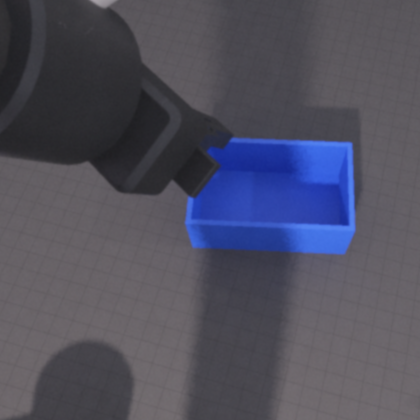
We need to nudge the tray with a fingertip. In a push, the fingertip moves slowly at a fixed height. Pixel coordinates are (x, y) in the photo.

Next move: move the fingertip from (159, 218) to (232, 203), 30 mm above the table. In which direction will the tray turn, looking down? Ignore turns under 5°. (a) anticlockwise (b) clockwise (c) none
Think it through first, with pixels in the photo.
In the photo, it goes mostly right.
The center of mass is at (270, 199).
The push's line passes through the center of mass.
Pushing right, through the center of mass, slides it with almost no turn.
Answer: c
